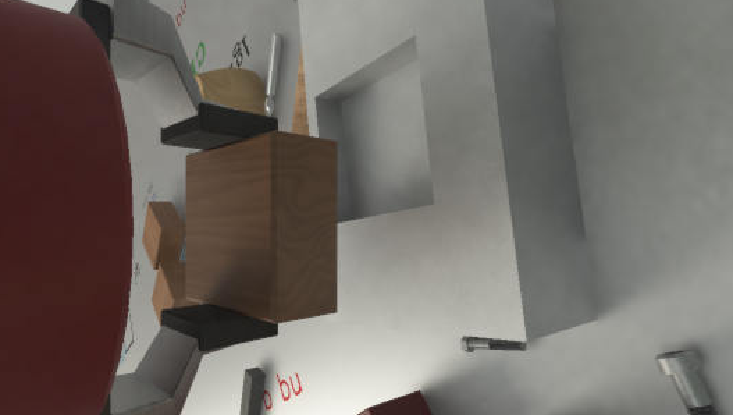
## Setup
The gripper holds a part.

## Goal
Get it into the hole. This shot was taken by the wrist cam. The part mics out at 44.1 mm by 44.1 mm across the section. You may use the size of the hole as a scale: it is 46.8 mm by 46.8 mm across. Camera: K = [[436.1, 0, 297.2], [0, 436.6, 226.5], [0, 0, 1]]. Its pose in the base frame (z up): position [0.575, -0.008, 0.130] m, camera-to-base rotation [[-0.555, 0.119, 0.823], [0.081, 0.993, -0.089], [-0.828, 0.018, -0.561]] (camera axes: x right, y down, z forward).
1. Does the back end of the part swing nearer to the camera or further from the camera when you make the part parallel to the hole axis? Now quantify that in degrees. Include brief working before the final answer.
Leading end at [285, 226]
20 mm back along its center line: [227, 226]
If it were straight, that would be at [223, 228]
The difference has a component of 3.7 px nearer to the camera
At about 1.63 px/mm, that's 3.7 / 1.63 = 2.3 mm
Its back end leans asin(2.3 / 20) = 7° that way, so its leading end points further from the camera
=> 7° further

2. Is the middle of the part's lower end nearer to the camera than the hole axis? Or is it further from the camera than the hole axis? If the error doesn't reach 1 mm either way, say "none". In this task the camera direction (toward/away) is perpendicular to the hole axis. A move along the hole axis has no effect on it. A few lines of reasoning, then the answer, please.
Leading end at [285, 226], hole at [365, 142]
Gap along the axis ≈ 24.8 mm
Pushed straight in, it lands at [349, 225]
Its miss has a component of 10.8 px further from the camera
Scale that way ≈ 2.09 px/mm
Offset = 10.8 / 2.09 = 5.2 mm
=> further

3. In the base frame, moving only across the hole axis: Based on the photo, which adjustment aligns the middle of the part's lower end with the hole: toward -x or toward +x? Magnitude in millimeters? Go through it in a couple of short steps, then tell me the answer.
Move toward the bottom of the picture ≈ -26.8 mm, along [0.23, 0.97, 0.00]
Move further from the camera ≈ -5.2 mm, along [0.97, -0.23, 0.00]
x: -26.8 × 0.23 + -5.2 × 0.97 = -11.2 mm
=> 11.2 mm -x

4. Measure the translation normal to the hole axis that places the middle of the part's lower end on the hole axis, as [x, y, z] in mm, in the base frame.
[-11.2, -24.9, 0.0]

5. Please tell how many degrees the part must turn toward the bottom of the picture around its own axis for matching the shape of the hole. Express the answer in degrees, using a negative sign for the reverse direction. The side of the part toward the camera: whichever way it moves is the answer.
-7

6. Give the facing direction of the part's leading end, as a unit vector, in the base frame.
[0.12, 0.00, -0.99]

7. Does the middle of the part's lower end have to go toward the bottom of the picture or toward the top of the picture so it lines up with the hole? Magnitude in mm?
26.8 mm up

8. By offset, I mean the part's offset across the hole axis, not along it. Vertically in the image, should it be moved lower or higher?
Higher

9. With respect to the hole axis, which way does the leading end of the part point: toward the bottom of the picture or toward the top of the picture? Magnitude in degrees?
2° down

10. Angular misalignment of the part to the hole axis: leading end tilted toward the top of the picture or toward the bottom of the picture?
down
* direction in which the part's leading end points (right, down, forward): [0.76, 0.00, 0.65]
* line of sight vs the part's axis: 51°
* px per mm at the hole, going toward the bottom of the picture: 3.2
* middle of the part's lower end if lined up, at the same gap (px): [299, 134]
